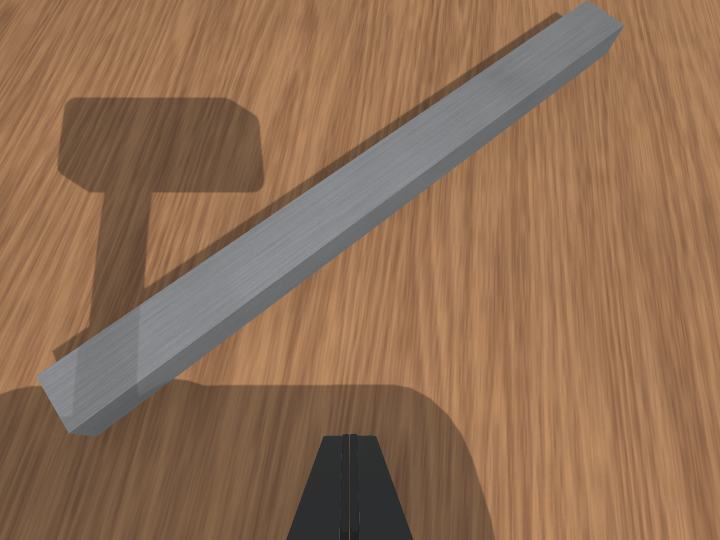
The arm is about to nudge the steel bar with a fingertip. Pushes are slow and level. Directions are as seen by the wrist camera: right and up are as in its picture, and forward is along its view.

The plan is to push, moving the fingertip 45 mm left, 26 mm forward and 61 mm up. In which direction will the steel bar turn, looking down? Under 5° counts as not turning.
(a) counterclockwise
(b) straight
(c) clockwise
c

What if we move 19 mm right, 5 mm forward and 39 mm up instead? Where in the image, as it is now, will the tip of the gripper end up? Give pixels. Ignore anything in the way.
(417, 298)

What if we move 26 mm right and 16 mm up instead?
(446, 383)
